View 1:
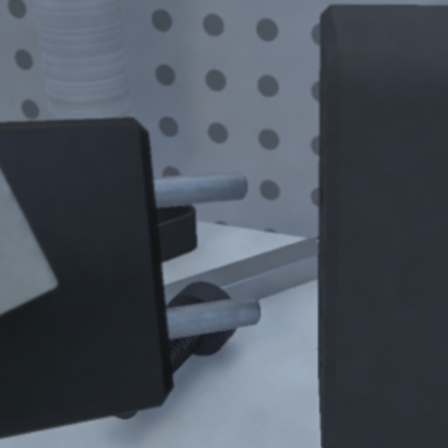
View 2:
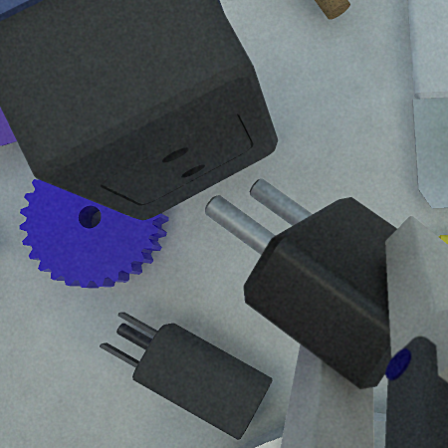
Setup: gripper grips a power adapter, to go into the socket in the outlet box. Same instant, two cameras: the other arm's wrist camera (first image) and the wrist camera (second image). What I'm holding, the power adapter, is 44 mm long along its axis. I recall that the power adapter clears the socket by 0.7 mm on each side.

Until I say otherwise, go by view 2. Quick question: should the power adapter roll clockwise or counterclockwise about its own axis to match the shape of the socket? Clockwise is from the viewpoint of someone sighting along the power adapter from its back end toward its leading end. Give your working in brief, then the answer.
Across its leading end, its midline runs from [229, 202] to [238, 185]
Matched to the socket, that would run from [227, 202] to [240, 185]
So it's rolled about 28° counterclockwise
So: clockwise
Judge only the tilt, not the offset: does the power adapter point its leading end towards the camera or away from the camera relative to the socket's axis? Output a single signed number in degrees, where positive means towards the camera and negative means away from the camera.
-9
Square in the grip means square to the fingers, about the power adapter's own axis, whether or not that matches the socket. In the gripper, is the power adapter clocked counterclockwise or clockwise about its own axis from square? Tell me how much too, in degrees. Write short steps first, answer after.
Across its leading end, its midline runs from [229, 202] to [238, 185]
Square in the fingers, that would run from [229, 202] to [239, 185]
So it's rolled about 2° counterclockwise
So: counterclockwise, 2°
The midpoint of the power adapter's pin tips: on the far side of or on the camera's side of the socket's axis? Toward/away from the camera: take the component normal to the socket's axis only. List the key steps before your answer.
View 2: leading end at [234, 194], socket at [184, 163]
View 1: leading end at [249, 247], socket at [321, 249]
Let g be the gap along the axis, d the offset away from view 2's camera, and s the offset to the right in view 2
s ≈ 5.8 mm
In view 2 it looks 9.7 mm out along the axis: 0.97 g + 0.24 d = 9.7
In view 1 it looks -0.4 mm across the axis (down is positive): 0.85 d + 0.52 s = -0.4
Solving: g = 11.0 mm, d = -4.0 mm
So: camera's side
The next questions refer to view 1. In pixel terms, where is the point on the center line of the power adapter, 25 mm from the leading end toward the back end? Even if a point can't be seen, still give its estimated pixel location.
[82, 267]
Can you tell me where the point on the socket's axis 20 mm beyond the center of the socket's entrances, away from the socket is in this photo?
[195, 250]
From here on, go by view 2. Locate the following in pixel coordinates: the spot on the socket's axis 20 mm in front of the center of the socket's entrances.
[230, 249]
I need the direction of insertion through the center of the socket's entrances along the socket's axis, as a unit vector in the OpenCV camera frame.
[-0.49, -0.86, 0.16]
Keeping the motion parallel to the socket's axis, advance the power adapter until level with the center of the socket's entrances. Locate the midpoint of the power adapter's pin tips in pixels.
[208, 146]
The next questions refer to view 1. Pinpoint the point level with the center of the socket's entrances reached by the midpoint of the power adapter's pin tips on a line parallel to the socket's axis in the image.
[322, 246]
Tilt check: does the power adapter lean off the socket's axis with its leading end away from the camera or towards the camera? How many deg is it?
away, 25°
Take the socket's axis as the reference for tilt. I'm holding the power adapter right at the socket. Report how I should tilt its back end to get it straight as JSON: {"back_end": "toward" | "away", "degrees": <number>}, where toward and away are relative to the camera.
{"back_end": "away", "degrees": 25}
